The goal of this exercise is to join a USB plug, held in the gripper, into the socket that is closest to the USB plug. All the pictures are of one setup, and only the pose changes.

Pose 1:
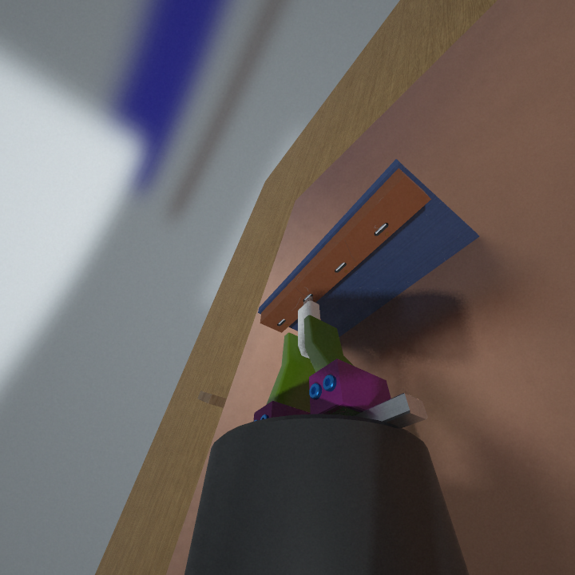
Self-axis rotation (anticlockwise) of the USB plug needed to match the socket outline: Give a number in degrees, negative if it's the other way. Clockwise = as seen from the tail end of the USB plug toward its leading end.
0

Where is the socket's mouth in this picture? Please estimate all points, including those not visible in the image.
[307, 298]

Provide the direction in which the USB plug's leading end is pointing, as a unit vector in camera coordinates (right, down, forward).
[0.02, -0.68, 0.74]

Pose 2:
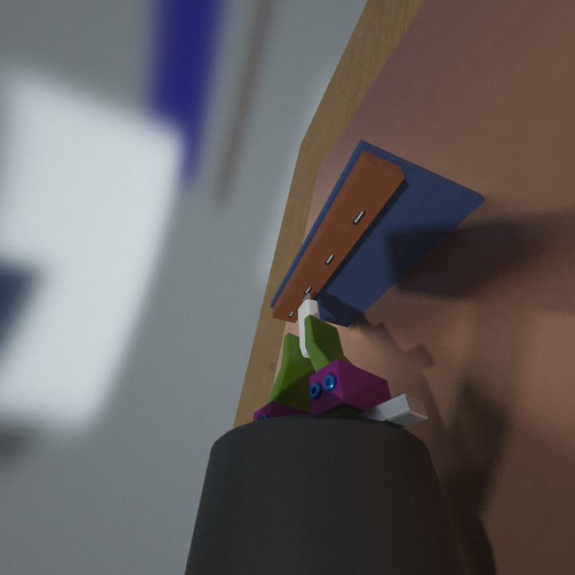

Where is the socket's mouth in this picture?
[308, 291]

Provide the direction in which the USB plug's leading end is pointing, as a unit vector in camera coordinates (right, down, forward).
[-0.01, -0.76, 0.66]

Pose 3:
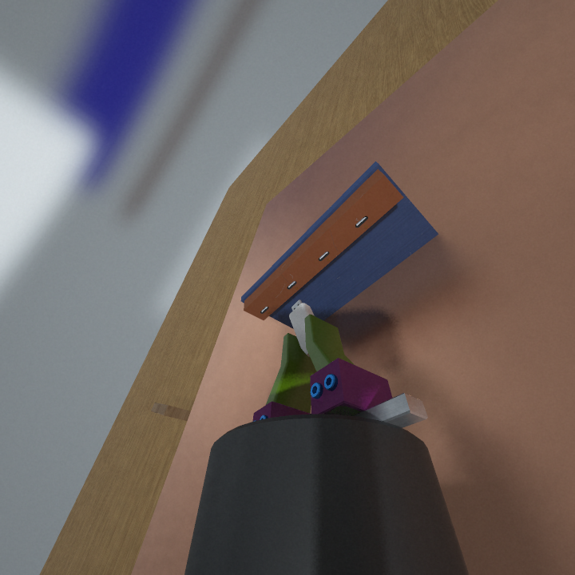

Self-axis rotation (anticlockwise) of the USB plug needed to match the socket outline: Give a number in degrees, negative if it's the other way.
+3

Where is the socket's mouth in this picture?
[291, 285]

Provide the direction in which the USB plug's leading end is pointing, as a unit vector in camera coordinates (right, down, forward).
[-0.25, -0.59, 0.77]

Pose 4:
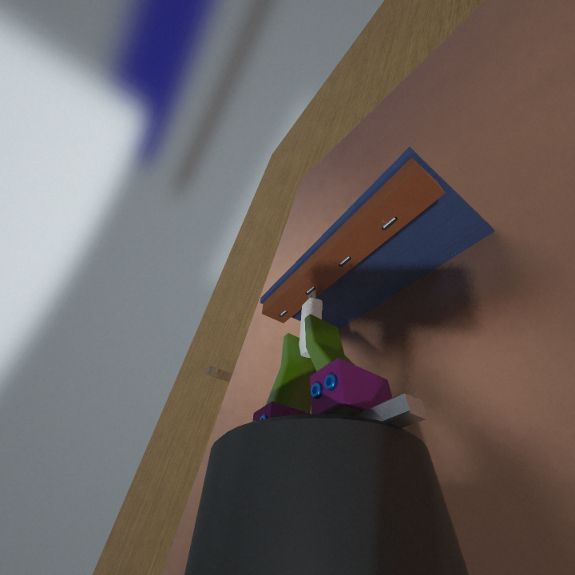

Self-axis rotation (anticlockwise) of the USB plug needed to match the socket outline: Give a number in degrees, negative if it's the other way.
-11

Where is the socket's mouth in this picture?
[310, 290]

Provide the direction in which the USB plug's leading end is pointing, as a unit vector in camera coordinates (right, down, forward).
[0.10, -0.83, 0.55]

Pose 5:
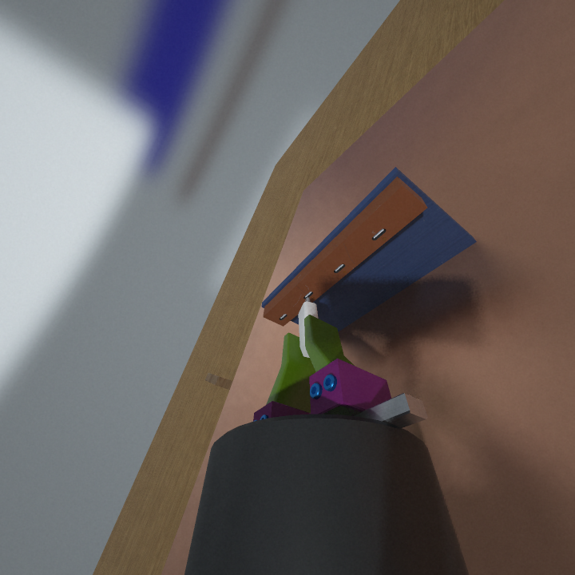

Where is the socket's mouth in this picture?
[308, 295]

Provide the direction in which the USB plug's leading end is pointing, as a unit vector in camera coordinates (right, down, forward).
[-0.01, -0.64, 0.77]

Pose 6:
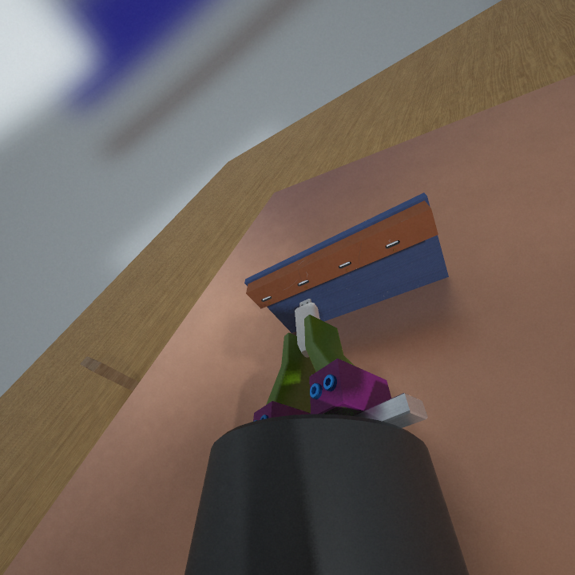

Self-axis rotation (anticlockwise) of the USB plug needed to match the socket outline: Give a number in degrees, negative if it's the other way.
+1

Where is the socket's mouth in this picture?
[303, 283]

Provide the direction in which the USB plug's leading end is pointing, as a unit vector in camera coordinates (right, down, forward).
[-0.04, -0.64, 0.77]
